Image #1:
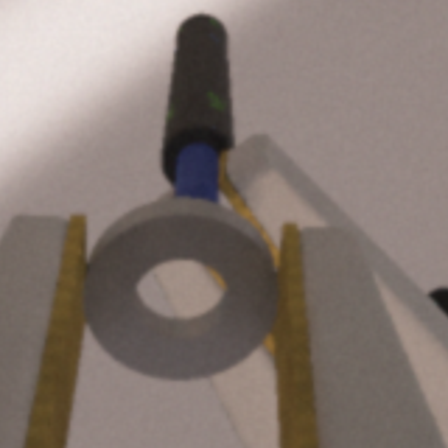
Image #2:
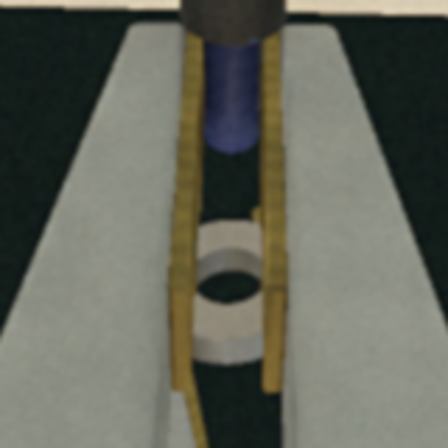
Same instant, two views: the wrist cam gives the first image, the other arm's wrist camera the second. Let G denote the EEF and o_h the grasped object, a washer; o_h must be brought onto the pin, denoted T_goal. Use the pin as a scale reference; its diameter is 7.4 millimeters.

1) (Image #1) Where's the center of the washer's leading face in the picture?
x=181, y=280
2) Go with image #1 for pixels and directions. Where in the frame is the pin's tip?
x=197, y=206
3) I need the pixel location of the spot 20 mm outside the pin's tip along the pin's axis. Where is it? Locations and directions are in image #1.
x=195, y=262
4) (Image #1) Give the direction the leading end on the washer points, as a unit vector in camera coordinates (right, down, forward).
[-0.05, -0.36, 0.93]
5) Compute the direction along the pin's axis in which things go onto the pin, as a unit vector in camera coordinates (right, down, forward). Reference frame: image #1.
[-0.03, -0.24, 0.97]
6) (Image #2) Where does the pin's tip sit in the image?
x=231, y=137
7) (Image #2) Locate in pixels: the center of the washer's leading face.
x=229, y=275
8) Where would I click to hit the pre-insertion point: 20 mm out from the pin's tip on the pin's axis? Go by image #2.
x=230, y=243
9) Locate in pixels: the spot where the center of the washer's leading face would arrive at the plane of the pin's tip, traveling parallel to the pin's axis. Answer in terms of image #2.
x=231, y=122
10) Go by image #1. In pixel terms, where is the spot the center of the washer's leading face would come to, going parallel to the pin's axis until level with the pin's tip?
x=186, y=191
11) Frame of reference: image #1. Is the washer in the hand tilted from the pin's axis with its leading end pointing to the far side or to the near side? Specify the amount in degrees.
7 degrees to the near side
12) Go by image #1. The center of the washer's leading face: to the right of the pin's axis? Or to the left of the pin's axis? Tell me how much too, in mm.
2 mm left
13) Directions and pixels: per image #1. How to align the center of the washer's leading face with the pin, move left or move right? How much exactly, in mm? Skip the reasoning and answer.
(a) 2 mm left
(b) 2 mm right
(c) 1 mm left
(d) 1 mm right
b
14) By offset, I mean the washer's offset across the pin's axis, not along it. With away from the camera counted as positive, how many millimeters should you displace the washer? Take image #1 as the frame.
2 mm
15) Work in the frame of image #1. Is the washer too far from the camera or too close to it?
Too close to the camera, by 2 mm.
